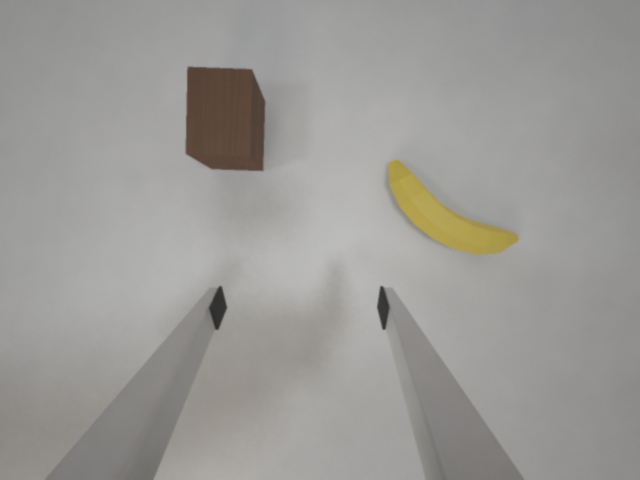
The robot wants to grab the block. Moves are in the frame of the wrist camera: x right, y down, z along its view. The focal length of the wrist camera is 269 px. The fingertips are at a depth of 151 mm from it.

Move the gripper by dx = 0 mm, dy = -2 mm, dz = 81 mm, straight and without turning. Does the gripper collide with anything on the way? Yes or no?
No
